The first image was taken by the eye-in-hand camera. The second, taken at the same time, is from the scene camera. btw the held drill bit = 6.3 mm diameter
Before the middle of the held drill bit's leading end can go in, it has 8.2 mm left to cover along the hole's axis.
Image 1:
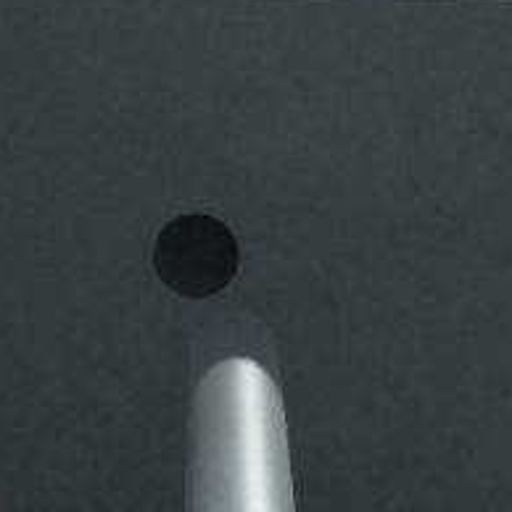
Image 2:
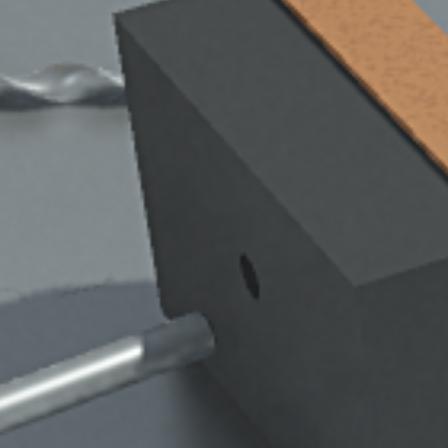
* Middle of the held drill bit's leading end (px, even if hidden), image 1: [233, 349]
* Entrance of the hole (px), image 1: [196, 255]
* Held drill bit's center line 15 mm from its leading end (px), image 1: [237, 436]
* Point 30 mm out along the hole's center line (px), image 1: [140, 415]
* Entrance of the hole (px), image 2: [249, 276]
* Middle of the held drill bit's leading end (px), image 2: [208, 331]
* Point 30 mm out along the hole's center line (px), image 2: [43, 340]
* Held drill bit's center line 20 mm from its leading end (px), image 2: [76, 381]
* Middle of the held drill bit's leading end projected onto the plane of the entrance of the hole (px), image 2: [263, 313]
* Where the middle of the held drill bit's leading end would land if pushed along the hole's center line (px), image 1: [243, 309]

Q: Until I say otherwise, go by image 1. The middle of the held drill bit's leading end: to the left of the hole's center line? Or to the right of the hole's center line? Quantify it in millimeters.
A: 5 mm right

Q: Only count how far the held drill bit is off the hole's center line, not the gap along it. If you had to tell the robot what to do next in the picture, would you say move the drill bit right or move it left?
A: I'd say move it left.

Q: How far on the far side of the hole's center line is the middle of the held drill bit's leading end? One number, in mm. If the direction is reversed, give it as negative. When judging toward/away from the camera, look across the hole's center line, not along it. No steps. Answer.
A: 3

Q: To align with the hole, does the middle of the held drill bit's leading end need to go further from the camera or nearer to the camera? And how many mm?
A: 3 mm nearer

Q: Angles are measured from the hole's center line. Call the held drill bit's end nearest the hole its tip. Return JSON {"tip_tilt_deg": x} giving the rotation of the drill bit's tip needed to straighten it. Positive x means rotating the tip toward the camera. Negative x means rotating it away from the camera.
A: {"tip_tilt_deg": 1.8}

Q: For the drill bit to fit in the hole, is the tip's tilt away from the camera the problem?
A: Yes

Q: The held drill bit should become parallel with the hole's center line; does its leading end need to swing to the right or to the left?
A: Right
